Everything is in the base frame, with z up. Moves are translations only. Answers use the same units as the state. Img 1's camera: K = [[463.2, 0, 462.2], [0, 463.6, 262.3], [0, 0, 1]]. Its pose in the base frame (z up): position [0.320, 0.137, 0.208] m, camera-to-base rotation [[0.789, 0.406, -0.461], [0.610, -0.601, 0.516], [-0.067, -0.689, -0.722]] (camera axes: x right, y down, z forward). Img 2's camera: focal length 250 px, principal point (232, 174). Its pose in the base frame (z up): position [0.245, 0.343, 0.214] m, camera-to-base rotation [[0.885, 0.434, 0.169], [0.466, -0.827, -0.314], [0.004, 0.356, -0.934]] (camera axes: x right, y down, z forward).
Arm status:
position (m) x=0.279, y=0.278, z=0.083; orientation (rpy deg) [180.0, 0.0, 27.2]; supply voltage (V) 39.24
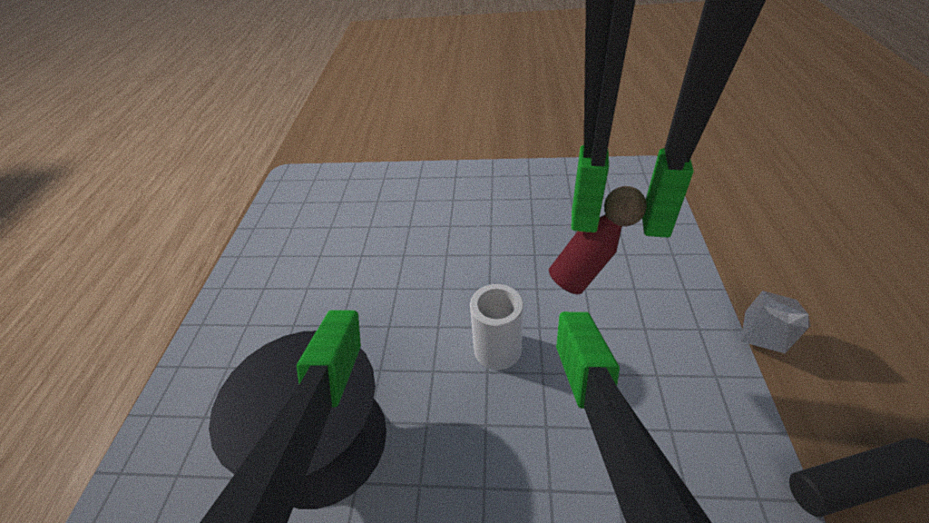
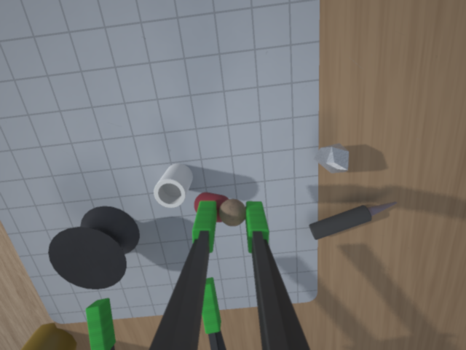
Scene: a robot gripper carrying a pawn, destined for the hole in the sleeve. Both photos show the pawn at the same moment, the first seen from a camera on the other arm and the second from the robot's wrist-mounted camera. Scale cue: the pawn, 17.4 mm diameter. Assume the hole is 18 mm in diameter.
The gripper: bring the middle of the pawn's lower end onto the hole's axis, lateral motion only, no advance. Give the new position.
x=0.253, y=0.264, z=0.083
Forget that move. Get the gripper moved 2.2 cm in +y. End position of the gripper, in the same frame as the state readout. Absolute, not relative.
x=0.279, y=0.300, z=0.083
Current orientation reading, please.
[180.0, 0.0, 27.2]
